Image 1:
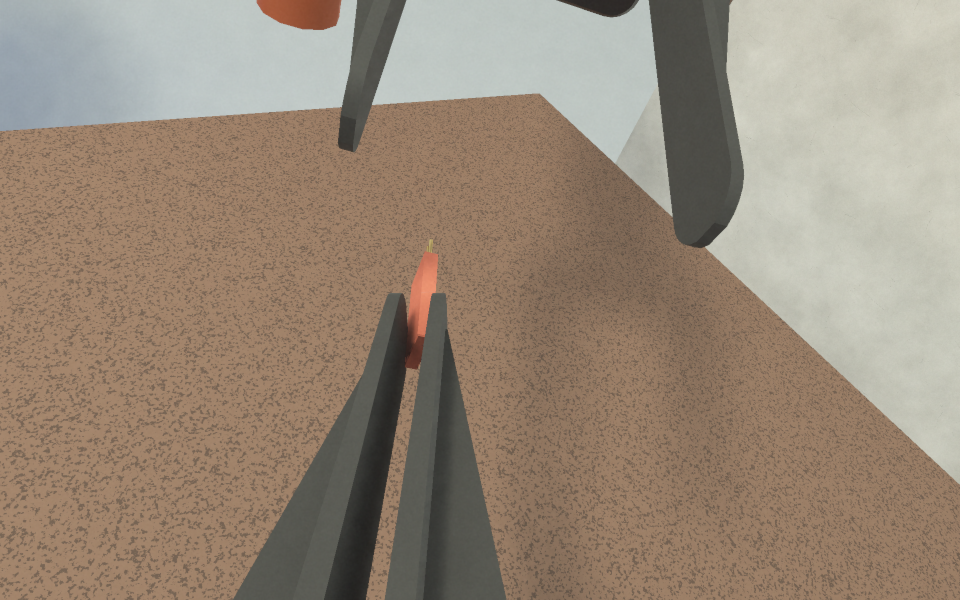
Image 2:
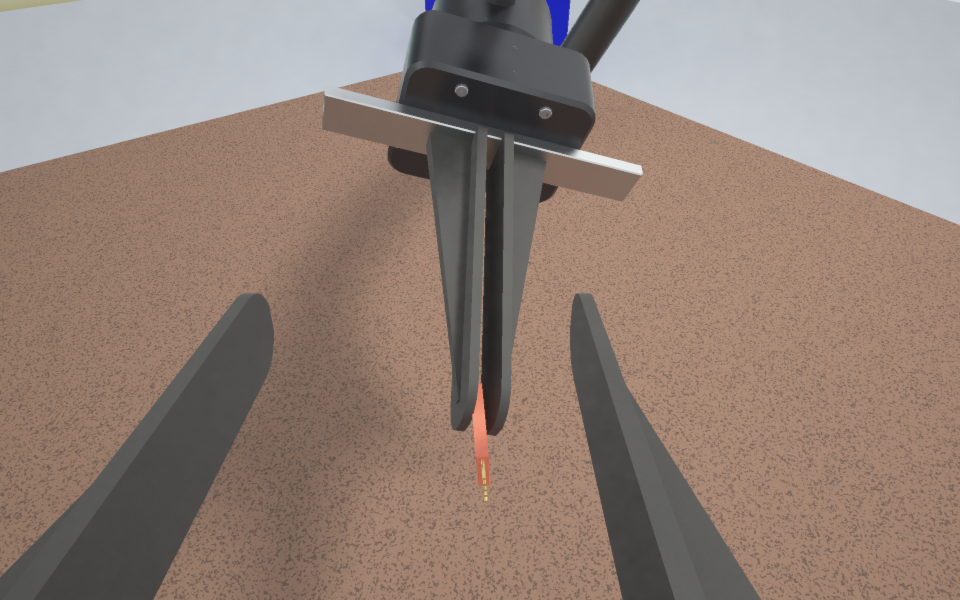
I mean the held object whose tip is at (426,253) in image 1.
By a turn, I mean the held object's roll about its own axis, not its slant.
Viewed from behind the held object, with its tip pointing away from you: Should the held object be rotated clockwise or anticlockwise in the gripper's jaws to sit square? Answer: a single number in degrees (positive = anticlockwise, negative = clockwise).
+19

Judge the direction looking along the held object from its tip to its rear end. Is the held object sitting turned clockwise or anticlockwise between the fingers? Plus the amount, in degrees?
Anticlockwise, 19 deg

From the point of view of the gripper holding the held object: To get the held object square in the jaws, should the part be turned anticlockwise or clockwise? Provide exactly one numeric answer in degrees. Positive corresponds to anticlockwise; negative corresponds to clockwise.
+19

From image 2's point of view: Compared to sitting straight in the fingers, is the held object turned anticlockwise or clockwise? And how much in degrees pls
Anticlockwise, 19 deg

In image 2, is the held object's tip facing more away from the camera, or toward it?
Toward
